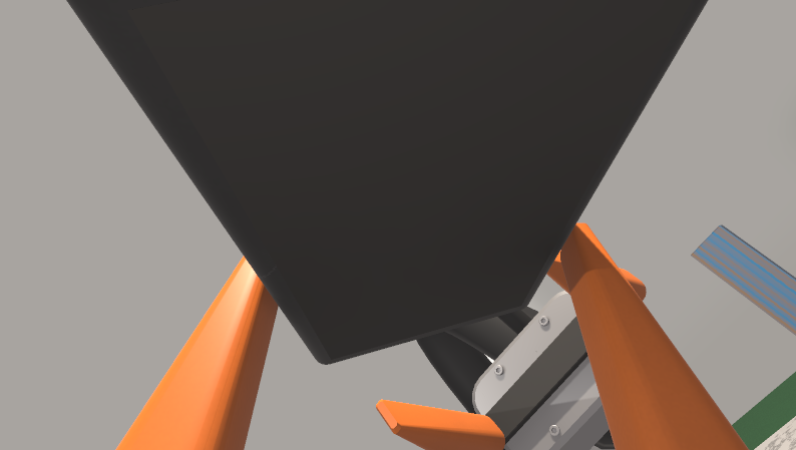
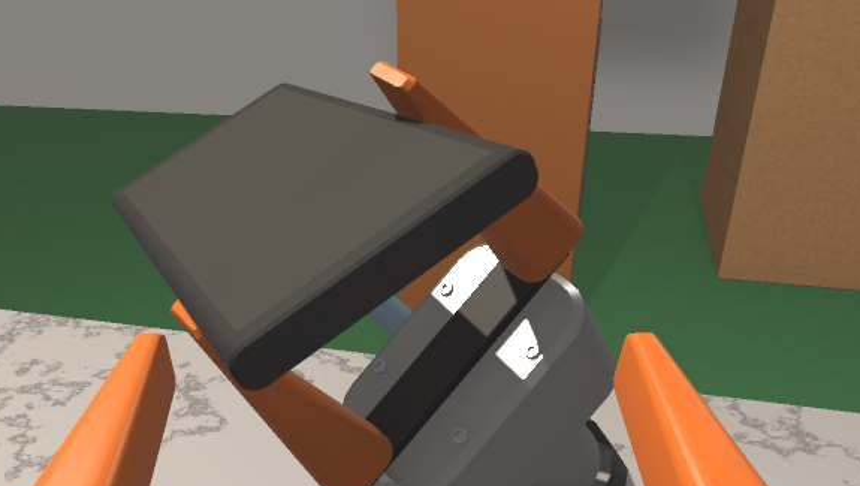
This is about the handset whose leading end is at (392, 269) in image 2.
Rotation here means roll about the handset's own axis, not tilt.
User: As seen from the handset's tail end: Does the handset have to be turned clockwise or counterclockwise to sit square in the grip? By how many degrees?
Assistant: 16° clockwise
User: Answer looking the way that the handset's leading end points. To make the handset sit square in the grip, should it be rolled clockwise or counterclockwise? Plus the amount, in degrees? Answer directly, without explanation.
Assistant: 16° clockwise
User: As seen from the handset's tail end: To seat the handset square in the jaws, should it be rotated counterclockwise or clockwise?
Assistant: Clockwise
